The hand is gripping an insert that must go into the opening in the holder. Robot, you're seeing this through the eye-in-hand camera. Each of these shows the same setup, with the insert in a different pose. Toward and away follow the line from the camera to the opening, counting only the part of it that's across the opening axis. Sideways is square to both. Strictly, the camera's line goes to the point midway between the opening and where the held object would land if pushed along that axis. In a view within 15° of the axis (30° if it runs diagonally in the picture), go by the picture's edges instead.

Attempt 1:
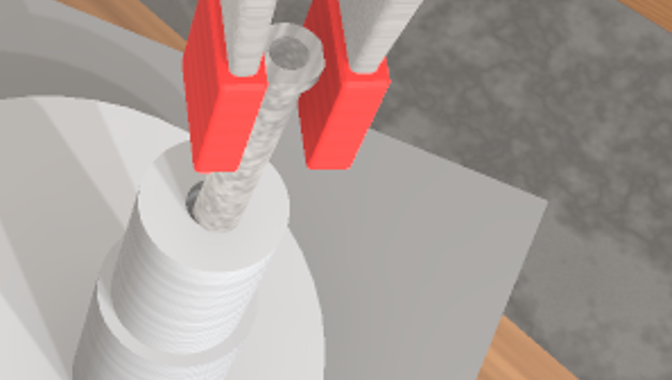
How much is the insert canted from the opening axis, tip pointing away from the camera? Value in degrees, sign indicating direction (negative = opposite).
-5.5
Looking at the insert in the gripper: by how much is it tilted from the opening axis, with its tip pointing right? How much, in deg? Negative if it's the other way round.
-1.0
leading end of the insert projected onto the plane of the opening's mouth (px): [215, 216]

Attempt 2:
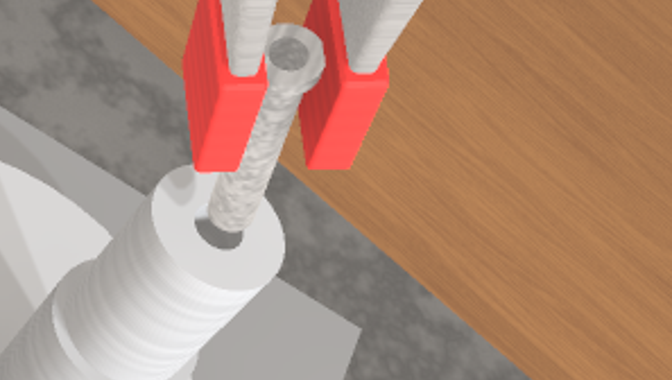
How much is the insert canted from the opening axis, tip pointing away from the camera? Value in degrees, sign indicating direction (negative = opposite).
+14.4
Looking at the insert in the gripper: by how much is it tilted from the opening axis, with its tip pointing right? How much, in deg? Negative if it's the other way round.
+12.4
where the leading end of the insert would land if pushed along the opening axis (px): [213, 230]

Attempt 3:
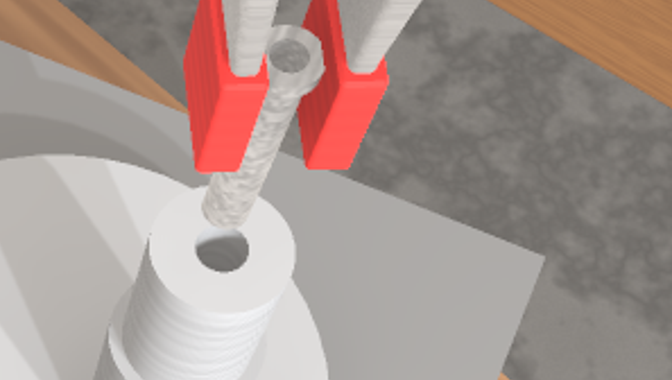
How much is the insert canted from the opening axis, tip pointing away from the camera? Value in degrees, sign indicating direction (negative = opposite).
-0.5
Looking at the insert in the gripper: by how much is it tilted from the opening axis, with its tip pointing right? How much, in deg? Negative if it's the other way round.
-1.1
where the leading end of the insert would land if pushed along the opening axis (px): [211, 245]

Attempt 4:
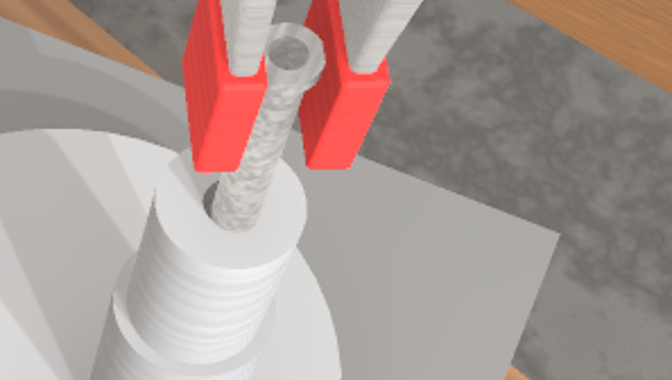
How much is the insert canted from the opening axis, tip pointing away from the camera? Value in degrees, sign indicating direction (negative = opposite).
0.0
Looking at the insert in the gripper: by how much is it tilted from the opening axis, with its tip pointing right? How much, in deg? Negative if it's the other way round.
+1.0
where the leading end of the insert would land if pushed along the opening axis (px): [234, 214]

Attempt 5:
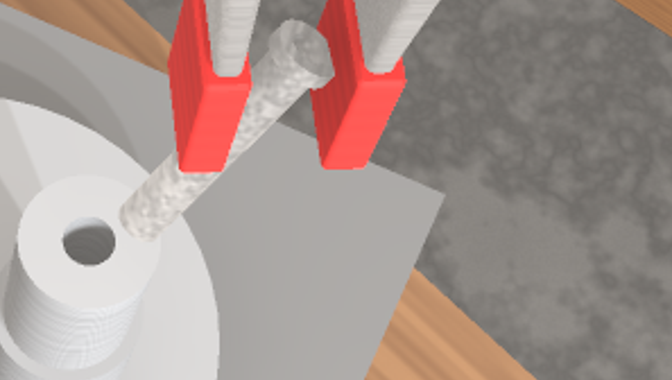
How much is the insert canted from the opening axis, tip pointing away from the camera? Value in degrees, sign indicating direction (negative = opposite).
-26.7
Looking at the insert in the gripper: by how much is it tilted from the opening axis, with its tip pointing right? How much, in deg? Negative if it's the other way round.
-19.6
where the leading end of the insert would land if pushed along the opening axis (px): [120, 268]

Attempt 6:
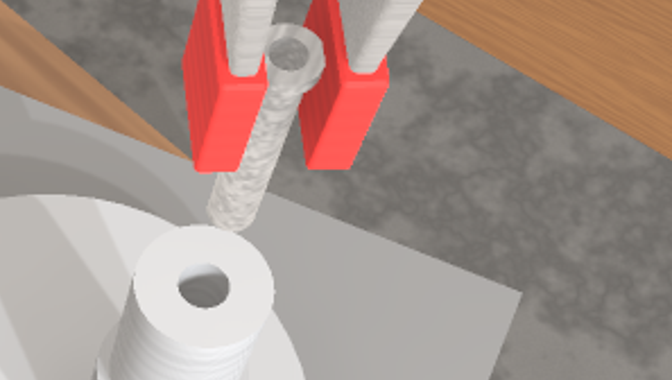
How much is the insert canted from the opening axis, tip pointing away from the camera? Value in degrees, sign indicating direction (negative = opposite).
0.0
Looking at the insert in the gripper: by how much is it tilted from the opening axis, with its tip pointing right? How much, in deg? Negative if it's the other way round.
0.0
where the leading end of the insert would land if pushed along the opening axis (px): [203, 285]

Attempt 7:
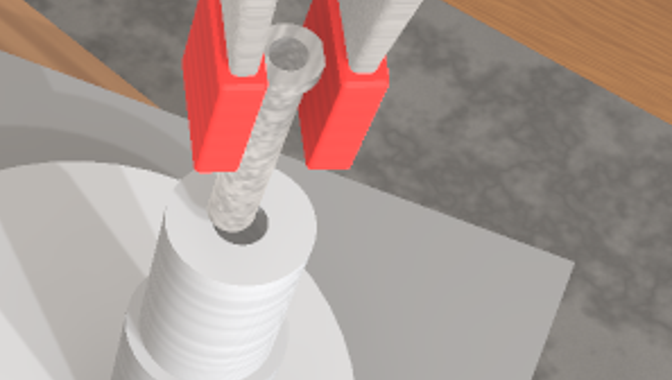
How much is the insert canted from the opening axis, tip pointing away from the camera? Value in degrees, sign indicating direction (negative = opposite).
+1.9
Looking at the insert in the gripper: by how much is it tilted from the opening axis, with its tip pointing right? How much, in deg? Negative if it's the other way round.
-1.6
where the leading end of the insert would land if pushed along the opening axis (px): [227, 221]

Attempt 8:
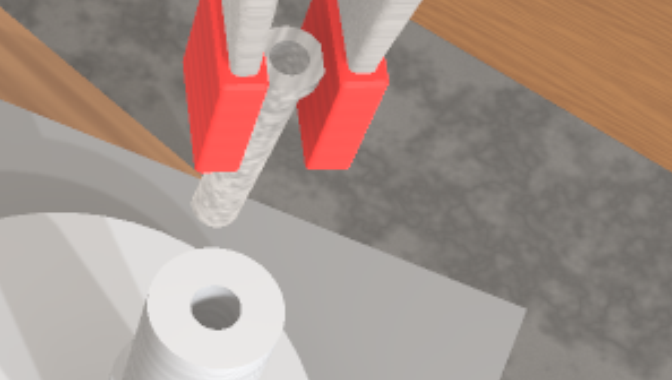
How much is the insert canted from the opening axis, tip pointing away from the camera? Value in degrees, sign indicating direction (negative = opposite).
+0.7
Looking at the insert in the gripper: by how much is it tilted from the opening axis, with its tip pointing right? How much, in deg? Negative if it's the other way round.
-4.1
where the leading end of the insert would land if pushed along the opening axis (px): [182, 299]
